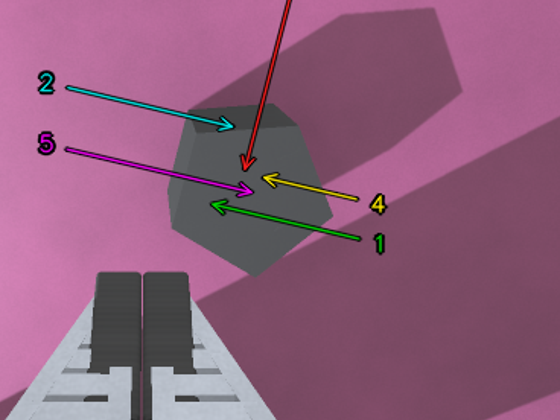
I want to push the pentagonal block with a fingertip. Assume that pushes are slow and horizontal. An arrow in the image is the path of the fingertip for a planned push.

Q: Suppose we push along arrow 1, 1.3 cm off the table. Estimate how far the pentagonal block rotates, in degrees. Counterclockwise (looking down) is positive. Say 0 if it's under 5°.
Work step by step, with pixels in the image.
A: The push goes from (359, 238) to (212, 204).
In the image, it goes mostly left.
The center of mass is at (241, 178).
The push's line passes below the center of mass.
Pushing left, below the center of mass, turns it clockwise.
Answer: -41
